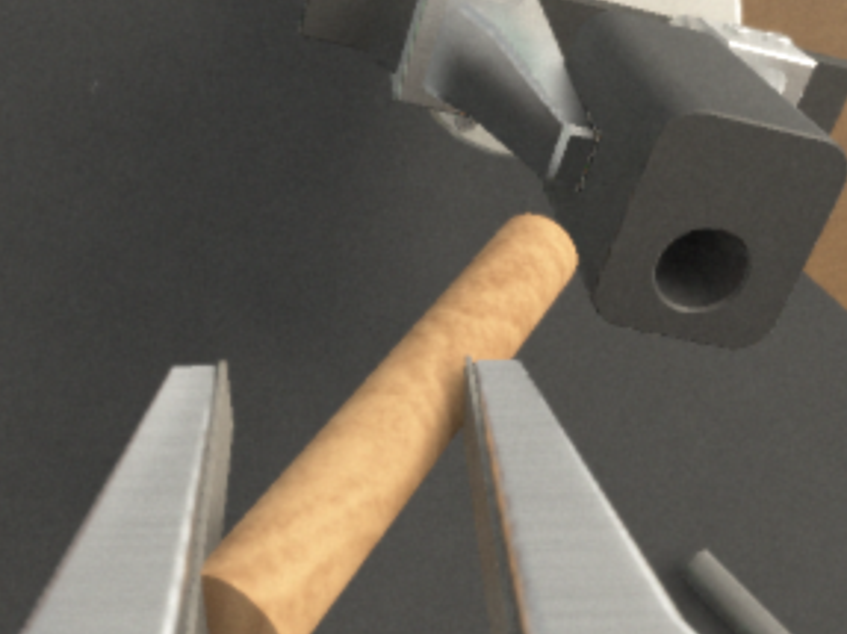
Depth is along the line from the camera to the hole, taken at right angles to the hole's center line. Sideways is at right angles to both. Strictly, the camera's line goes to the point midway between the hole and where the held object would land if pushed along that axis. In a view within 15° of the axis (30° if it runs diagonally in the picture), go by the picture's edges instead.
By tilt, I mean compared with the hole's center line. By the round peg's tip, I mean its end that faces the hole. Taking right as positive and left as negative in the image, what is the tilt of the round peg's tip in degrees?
31°
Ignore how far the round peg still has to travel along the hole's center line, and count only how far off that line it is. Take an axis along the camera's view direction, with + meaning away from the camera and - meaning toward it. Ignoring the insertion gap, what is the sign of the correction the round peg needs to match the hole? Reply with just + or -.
+
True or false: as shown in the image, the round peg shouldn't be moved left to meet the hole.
True
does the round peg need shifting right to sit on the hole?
yes
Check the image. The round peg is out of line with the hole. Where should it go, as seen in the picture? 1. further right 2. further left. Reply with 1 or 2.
1
